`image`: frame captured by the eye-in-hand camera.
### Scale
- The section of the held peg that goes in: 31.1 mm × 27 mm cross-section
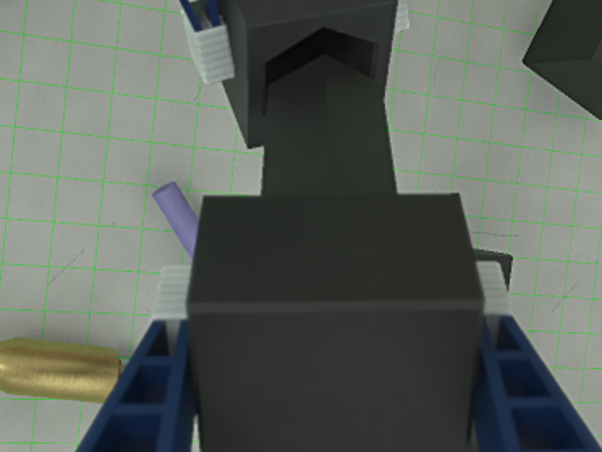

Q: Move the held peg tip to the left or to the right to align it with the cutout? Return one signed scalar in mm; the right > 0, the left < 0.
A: 2.4
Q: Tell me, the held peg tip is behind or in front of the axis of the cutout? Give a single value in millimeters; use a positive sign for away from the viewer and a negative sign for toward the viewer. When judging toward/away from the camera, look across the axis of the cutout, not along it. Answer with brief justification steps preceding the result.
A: Tip at [325, 113], cutout at [320, 78]
Gap along the axis ≈ 9.5 mm
Pushed straight in, it lands at [313, 87]
Its miss has a component of 4.4 px away from the viewer
Scale that way ≈ 2.74 px/mm
Offset = 4.4 / 2.74 = 1.6 mm
So: 1.6
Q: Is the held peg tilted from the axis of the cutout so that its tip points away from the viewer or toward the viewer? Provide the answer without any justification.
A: away
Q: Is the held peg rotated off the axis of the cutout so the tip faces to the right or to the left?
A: right
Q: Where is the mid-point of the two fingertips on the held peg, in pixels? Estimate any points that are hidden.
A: [331, 298]
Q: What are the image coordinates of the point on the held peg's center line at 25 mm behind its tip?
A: [327, 165]
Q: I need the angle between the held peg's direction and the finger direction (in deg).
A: 0
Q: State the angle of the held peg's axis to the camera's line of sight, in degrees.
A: 27
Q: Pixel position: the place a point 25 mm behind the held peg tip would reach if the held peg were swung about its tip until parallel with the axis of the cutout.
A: [360, 190]
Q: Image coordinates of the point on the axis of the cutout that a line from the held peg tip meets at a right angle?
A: [332, 105]
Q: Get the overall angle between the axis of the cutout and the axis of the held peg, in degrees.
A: 27
